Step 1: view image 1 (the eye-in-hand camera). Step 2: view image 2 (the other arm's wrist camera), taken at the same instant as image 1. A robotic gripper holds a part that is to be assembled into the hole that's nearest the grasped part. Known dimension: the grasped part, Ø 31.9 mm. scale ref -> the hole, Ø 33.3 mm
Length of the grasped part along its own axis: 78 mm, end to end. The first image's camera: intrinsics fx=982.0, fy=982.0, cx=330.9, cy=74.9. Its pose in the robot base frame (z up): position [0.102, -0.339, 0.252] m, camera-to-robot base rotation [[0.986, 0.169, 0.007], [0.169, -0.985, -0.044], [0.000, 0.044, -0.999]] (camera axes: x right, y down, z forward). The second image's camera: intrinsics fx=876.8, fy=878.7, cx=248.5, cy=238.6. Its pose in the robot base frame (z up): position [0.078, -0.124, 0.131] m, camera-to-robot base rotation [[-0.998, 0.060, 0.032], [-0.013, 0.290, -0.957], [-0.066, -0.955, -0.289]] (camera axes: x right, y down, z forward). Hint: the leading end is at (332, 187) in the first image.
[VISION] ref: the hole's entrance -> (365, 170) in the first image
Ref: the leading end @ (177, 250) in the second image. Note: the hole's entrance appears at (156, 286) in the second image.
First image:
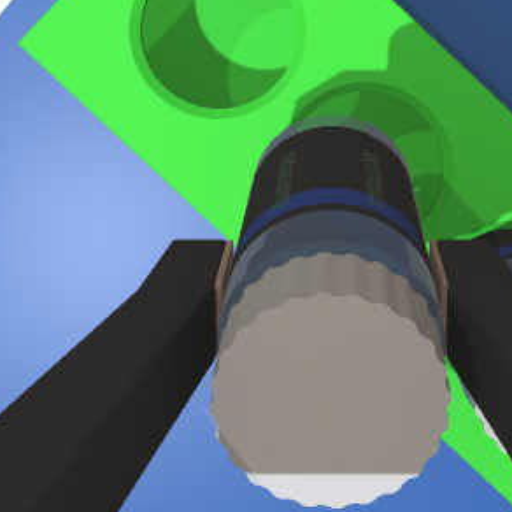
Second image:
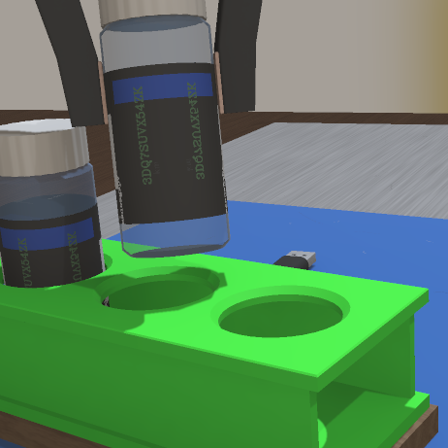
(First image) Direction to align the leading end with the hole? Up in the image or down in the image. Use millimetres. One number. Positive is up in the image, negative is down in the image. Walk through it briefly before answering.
Leading end at (332, 187), hole at (365, 170)
Gap along the axis ≈ 9.5 mm
Pushed straight in, it lands at (332, 180)
Its miss has a component of 10.6 px down in the image
Scale that way ≈ 4.7 px/mm
Offset = 10.6 / 4.7 = 2.3 mm
=> 2.3
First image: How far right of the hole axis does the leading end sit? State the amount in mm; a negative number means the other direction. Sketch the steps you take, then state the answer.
Leading end at (332, 187), hole at (365, 170)
Gap along the axis ≈ 9.5 mm
Pushed straight in, it lands at (332, 180)
Its miss has a component of 33.5 px left
Scale that way ≈ 4.72 px/mm
Offset = 33.5 / 4.72 = 7.1 mm
=> -7.1
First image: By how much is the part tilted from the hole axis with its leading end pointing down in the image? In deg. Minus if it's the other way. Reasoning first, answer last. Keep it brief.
Leading end at (332, 187)
50 mm back along its center line: (331, 301)
If it were straight, that would be at (332, 240)
The difference has a component of 63.2 px down in the image
At about 6.52 px/mm, that's 63.2 / 6.52 = 9.7 mm
Its rear end leans asin(9.7 / 50) = 11° that way, so its leading end points up in the image
=> -11
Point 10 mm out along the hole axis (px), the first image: (367, 177)
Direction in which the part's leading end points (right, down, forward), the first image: [0.00, -0.24, 0.97]
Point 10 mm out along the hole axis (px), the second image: (153, 254)
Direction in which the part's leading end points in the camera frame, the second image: [0.09, 0.99, 0.10]
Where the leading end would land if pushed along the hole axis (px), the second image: (180, 281)
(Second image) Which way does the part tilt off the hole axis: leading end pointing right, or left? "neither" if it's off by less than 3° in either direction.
neither
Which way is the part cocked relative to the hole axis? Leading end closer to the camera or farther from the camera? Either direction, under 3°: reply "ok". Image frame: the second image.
Closer
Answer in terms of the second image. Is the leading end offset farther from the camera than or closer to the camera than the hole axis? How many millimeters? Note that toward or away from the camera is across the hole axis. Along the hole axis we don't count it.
2.5 mm farther
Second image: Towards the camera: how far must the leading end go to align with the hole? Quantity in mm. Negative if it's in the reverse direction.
2.5
